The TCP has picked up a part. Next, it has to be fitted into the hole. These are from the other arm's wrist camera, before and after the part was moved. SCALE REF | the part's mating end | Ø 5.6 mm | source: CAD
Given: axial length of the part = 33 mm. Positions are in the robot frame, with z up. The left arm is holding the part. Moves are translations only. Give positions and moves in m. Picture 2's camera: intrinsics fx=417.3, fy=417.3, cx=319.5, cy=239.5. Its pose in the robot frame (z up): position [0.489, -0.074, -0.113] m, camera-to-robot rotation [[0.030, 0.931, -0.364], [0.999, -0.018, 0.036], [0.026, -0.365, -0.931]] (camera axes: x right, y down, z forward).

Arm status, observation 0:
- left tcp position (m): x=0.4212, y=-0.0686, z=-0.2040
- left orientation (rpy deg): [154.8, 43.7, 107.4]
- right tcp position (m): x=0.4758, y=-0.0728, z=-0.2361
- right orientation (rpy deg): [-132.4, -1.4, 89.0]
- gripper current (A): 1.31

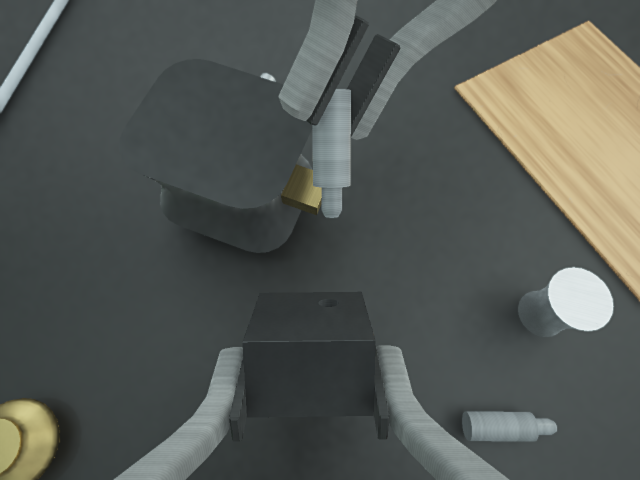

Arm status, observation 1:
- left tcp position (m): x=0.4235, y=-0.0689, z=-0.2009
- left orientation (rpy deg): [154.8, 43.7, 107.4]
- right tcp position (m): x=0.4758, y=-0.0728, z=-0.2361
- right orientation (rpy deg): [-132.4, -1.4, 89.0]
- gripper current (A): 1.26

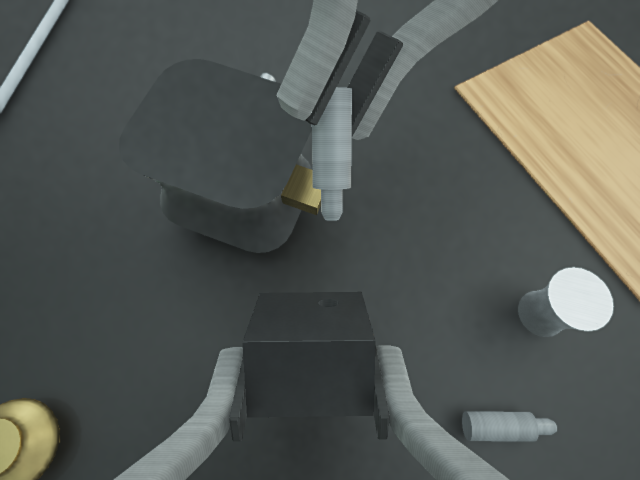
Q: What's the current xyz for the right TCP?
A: x=0.4758, y=-0.0728, z=-0.2361
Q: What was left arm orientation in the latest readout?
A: [154.8, 43.7, 107.4]
